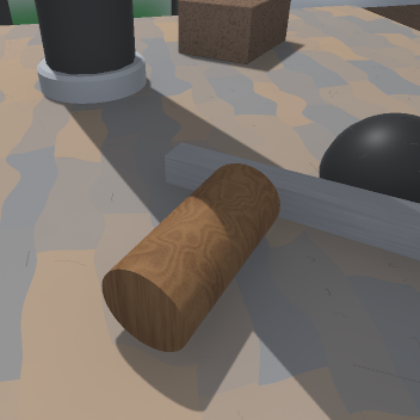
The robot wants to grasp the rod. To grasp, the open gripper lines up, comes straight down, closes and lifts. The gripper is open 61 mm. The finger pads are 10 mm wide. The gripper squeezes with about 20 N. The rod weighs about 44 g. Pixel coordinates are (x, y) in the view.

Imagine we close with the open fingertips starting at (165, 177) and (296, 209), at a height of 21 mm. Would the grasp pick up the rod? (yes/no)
yes
